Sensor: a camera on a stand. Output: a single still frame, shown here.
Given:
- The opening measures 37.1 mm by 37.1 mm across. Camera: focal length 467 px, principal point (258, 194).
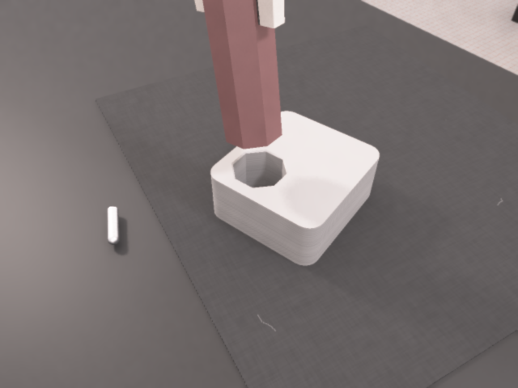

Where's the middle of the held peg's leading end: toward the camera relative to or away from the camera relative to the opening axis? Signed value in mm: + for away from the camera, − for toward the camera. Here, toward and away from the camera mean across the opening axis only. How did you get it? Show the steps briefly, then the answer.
Bottom at (253, 132), opening at (259, 168)
Gap along the axis ≈ 34.8 mm
Pushed straight in, it lands at (253, 170)
Its miss has a component of 2.4 px toward the camera
Scale that way ≈ 0.94 px/mm
Offset = 2.4 / 0.94 = 2.6 mm
Answer: -2.6
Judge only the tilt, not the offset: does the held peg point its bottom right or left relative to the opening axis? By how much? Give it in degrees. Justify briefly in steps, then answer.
Bottom at (253, 132)
50 mm back along its center line: (245, 61)
If it were straight, that would be at (253, 64)
The difference has a component of 8.3 px left
At about 1.69 px/mm, that's 8.3 / 1.69 = 4.9 mm
Its rear end leans asin(4.9 / 50) = 6° that way, so its bottom points right
Answer: right, 6 degrees
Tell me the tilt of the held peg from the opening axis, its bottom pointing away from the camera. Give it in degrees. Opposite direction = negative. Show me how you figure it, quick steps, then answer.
If it were straight, the held peg would be seen about 52° from end-on
It's seen about 57° from end-on
Its rear end leans 57 - 52 = 5° away from the camera, so its bottom points toward the camera
Answer: -5
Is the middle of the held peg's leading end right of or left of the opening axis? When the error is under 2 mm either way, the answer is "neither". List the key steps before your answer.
Bottom at (253, 132), opening at (259, 168)
Gap along the axis ≈ 34.8 mm
Pushed straight in, it lands at (253, 170)
Its miss has a component of 5.9 px left
Scale that way ≈ 1.39 px/mm
Offset = 5.9 / 1.39 = 4.2 mm
Answer: left
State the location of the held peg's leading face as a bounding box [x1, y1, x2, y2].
[225, 116, 281, 148]
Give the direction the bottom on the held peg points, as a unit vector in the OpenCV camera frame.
[0.09, 0.75, 0.65]
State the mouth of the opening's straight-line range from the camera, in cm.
33.8 cm
